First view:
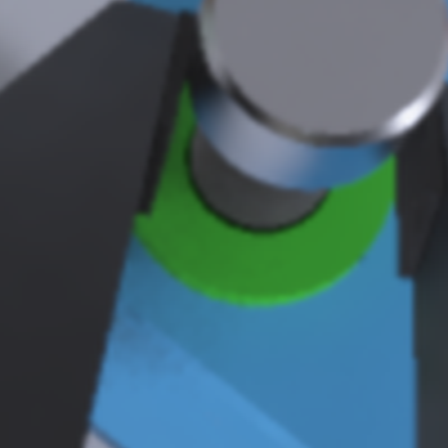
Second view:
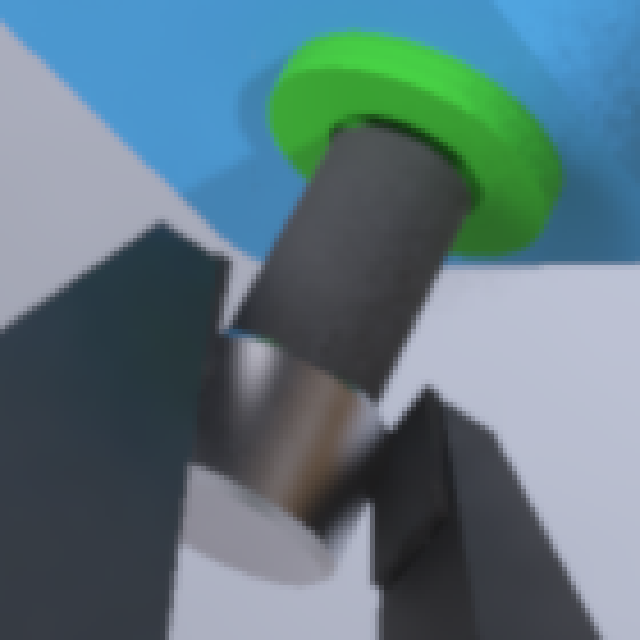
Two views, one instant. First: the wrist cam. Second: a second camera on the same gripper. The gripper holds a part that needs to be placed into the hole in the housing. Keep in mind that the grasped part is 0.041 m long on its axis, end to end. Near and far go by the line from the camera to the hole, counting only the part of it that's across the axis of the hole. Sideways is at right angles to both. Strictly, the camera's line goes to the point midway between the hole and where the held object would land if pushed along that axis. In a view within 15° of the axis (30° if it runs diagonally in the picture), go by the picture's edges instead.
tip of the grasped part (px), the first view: (262, 157)
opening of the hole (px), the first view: (260, 160)
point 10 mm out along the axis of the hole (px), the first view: (274, 132)
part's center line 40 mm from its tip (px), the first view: (328, 26)
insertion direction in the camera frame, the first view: [-0.17, 0.32, 0.93]
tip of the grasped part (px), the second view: (400, 175)
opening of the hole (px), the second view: (404, 167)
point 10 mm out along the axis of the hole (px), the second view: (363, 248)
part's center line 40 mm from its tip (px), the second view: (223, 519)
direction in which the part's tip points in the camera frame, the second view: [0.42, -0.83, 0.38]
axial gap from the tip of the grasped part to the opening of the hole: 1.1 mm
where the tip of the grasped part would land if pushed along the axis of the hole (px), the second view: (404, 167)
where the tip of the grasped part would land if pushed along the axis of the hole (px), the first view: (260, 160)
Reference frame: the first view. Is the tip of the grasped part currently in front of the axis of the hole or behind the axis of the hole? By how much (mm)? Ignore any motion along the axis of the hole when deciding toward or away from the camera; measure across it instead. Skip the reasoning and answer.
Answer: 0.0 mm
